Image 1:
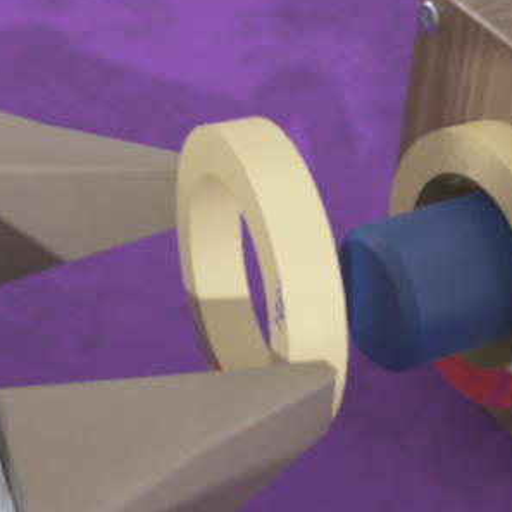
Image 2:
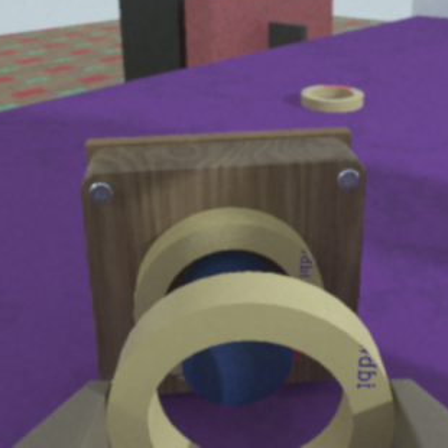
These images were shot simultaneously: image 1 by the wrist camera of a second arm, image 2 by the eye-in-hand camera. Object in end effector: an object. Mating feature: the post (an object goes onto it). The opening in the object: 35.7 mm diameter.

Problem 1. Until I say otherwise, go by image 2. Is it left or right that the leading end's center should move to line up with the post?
left
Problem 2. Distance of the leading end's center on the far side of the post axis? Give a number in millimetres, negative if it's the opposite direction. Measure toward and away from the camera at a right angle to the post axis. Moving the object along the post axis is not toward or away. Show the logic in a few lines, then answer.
Image 2: leading end at [249, 386], post at [239, 367]
Image 1: leading end at [280, 277], post at [367, 302]
Let g be the gap along the axis, d the offset away from image 2's camera, and s the offset to the right in image 2
s ≈ 1.5 mm
In image 2 it looks 3.5 mm out along the axis: 0.67 g + 0.74 d - 0.01 s = 3.5
In image 1 it looks -7.9 mm across the axis (down is positive): 0.78 d + 0.63 s = -7.9
Solving: g = 17.8 mm, d = -11.3 mm
Answer: -11.3
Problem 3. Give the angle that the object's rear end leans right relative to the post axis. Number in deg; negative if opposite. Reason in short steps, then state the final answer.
Leading end at [249, 386]
10 mm back along its center line: [250, 431]
If it were straight, that would be at [256, 431]
The difference has a component of 6.5 px left
At about 5.82 px/mm, that's 6.5 / 5.82 = 1.1 mm
Its rear end leans asin(1.1 / 10) = 6° that way, so its leading end points right
Answer: -6
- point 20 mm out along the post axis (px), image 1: [262, 335]
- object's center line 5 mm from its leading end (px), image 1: [251, 283]
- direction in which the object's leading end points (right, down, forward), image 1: [0.93, -0.21, 0.30]
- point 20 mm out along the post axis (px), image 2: [250, 444]
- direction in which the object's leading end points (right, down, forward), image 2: [0.02, -0.28, 0.96]
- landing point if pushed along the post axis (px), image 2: [239, 324]
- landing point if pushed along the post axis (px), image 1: [376, 249]
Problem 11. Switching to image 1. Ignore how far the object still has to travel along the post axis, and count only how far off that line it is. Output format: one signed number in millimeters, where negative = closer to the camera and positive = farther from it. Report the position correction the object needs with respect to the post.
8.2
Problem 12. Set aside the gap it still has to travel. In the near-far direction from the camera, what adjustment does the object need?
Move it farther from the camera.
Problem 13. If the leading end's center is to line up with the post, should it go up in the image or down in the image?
down
